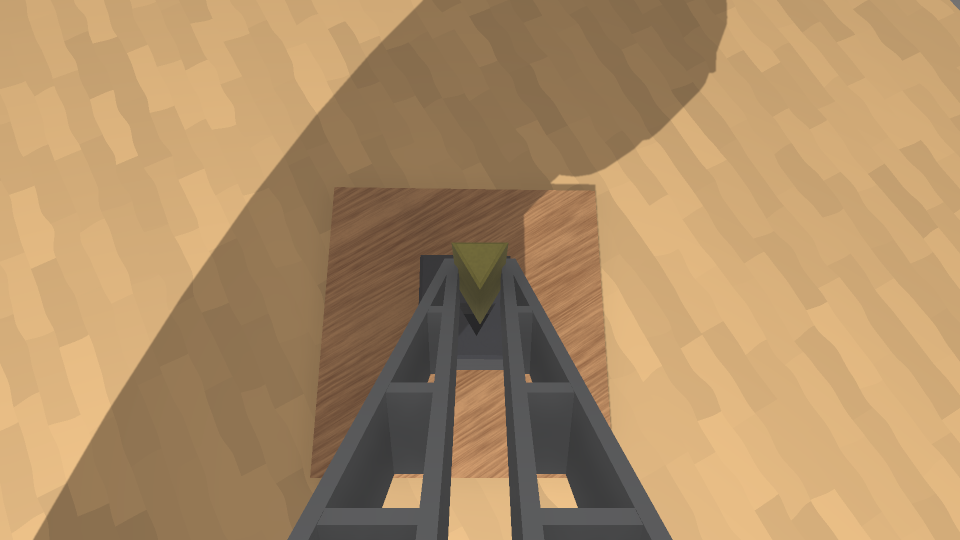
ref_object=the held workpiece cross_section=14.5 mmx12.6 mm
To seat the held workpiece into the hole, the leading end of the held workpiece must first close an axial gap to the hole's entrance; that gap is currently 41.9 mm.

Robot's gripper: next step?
Move the held workpiece 5 mm up in the image. Then push it straight in.
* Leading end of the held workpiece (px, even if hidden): x=479, y=299
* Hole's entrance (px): x=476, y=313
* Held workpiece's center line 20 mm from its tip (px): x=479, y=281
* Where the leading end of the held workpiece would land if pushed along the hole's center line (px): x=476, y=326
